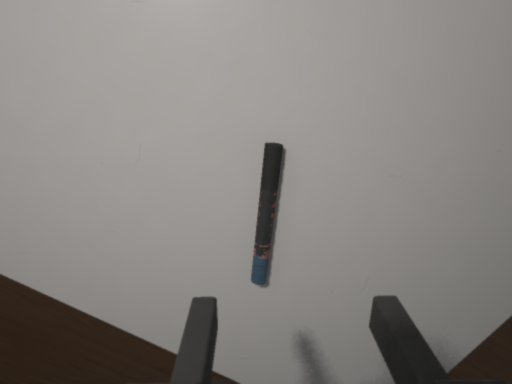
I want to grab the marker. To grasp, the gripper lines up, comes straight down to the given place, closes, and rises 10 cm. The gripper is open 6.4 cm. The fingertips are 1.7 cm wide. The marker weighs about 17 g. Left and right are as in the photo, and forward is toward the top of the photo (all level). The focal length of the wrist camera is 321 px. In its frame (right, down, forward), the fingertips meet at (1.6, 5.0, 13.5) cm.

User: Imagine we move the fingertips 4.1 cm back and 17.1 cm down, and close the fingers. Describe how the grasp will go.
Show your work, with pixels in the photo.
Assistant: Open fingertips: (236, 223) and (303, 223)
Their height above the table: 0.4 cm
Way in: clear.
The fingers overlap it by 1.2 cm from their tips.
Width at the pads: 1.6 cm
Once gripped, the pads press on it head-on.
Weight: about 17 g
Center of mass: (265, 217), 0.8 cm horizontally from the middle of where it's gripped
The pads can hold that.
Answer: It's held firmly, and lifts cleanly.

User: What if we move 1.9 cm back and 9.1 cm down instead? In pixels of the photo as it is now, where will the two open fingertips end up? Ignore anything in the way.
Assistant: (232, 244) and (322, 244)

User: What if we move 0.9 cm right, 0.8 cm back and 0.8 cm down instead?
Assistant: (240, 314) and (381, 313)
